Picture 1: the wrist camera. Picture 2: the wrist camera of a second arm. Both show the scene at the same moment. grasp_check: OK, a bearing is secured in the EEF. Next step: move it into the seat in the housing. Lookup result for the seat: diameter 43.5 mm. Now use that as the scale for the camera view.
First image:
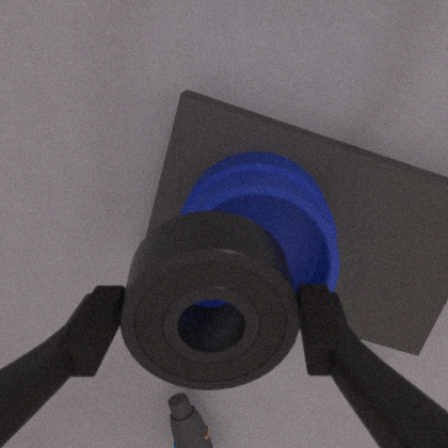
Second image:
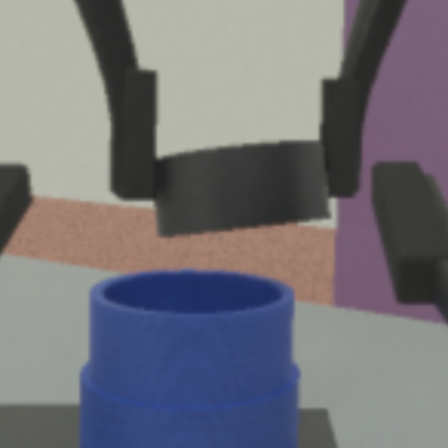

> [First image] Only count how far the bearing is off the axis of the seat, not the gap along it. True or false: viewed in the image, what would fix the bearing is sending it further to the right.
True

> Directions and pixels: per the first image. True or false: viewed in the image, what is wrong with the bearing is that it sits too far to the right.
False

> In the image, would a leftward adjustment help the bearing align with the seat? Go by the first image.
No

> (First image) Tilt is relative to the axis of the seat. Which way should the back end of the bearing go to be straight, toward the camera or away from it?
Toward the camera, by 10°.

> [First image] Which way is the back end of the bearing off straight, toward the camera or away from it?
Away from the camera, by 10°.

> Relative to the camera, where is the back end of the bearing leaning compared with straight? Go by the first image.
Away from the camera

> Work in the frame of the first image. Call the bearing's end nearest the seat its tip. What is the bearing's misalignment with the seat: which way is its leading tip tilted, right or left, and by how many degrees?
Left, 6 degrees
